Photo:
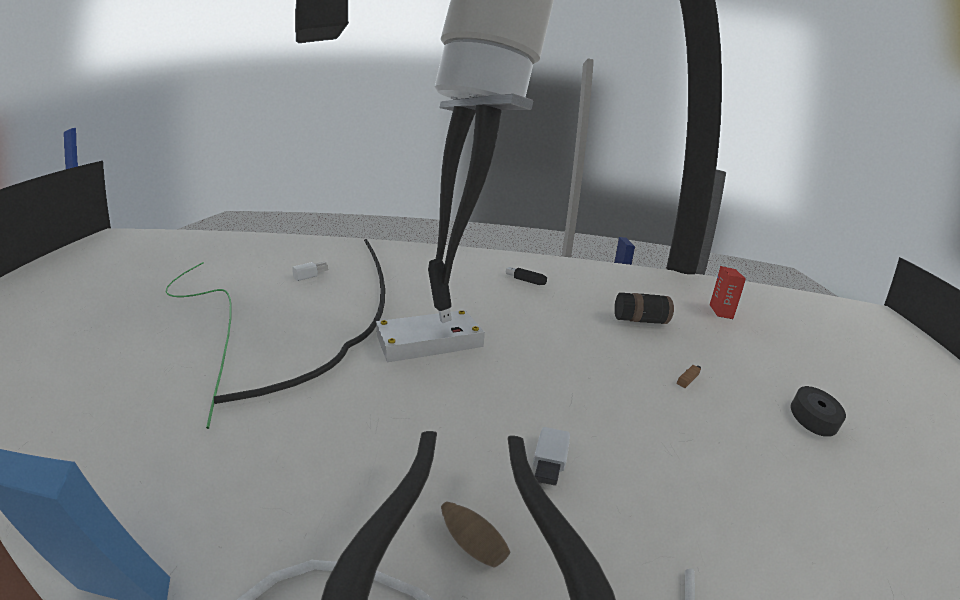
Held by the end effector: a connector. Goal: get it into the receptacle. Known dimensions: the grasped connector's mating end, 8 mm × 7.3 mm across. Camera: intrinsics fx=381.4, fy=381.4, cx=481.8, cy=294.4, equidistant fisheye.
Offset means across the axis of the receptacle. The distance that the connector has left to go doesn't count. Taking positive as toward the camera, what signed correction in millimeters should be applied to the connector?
+4.4 mm
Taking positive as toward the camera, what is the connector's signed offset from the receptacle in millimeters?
-4.4 mm
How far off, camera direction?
4.4 mm too far from the camera.
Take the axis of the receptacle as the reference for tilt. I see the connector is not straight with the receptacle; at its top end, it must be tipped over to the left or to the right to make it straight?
It must be tipped to the right.
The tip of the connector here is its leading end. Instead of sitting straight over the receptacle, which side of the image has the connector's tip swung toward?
Right
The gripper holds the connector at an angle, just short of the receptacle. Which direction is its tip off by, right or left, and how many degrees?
Right, 9.6 degrees
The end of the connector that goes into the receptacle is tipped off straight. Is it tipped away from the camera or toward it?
away
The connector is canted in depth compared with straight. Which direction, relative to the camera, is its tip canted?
Away from the camera
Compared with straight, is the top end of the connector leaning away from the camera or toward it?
Toward
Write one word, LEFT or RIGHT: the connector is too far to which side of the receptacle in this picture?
LEFT
